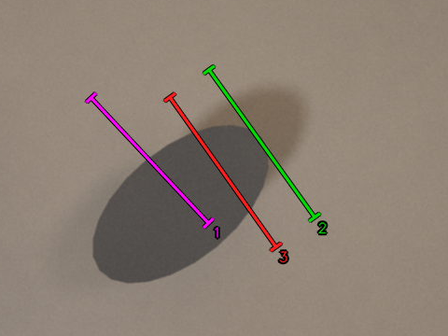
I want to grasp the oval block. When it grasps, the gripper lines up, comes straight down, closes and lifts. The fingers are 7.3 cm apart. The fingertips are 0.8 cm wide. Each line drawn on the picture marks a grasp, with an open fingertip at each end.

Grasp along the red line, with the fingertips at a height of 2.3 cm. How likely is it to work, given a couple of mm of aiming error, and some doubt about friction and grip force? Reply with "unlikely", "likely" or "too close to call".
likely
